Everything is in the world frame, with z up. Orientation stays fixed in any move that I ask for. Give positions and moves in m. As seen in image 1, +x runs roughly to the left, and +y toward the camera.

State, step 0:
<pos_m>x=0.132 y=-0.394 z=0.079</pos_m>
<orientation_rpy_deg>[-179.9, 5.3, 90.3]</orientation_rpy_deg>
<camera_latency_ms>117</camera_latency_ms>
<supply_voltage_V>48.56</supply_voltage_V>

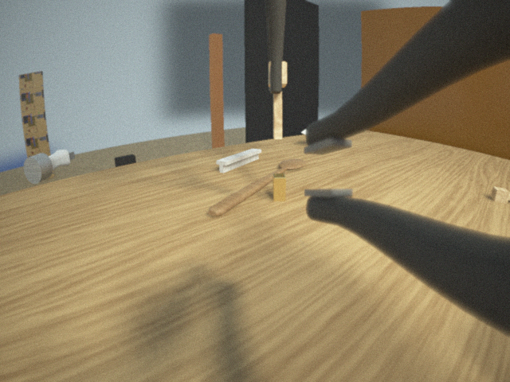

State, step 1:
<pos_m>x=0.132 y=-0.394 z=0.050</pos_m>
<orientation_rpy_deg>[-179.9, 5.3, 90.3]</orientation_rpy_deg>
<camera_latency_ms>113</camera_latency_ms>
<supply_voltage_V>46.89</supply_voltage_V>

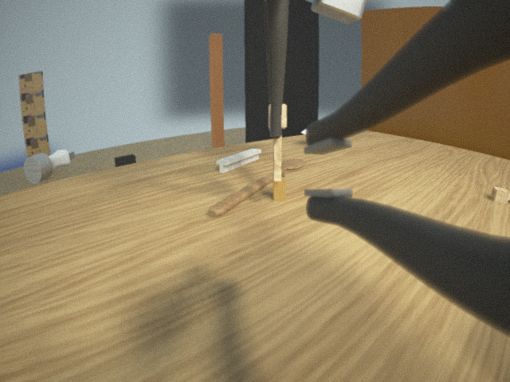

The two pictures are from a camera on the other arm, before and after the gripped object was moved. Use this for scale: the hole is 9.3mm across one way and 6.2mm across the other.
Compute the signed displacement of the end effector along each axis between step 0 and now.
x=0.000 y=0.000 z=-0.029
